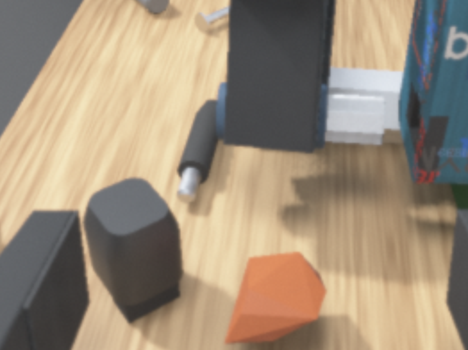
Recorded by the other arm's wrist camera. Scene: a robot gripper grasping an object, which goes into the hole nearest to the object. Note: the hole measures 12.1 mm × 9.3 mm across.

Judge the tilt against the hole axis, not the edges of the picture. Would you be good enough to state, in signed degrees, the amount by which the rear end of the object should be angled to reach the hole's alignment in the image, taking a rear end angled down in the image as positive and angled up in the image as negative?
+2°

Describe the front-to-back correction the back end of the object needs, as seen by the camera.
Leaning toward the camera

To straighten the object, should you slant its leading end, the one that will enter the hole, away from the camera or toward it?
away

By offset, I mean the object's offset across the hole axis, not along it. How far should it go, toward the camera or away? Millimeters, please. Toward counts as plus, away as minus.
+8.0 mm

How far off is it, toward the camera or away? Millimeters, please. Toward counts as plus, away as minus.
-8.0 mm

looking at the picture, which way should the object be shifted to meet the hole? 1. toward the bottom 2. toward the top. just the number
2

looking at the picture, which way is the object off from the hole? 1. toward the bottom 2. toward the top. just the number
1

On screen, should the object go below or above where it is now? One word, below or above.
above
